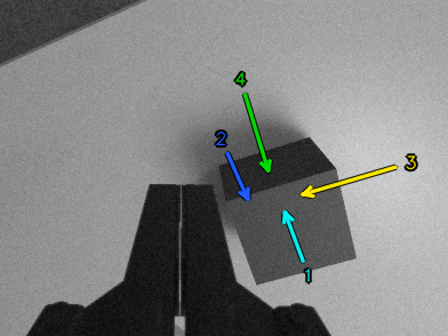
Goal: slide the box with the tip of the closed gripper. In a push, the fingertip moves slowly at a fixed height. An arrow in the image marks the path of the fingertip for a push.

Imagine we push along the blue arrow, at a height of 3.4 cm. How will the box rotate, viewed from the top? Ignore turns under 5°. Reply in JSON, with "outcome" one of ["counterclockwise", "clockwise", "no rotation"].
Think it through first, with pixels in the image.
The push goes from [227, 153] to [247, 198].
In the image, it goes mostly down.
The center of mass is at [283, 209]. Projected to the push's height, it's at [287, 217].
The push's line passes left of the center of mass.
Pushing down, left of the center of mass, turns it counterclockwise.
Answer: {"outcome": "counterclockwise"}
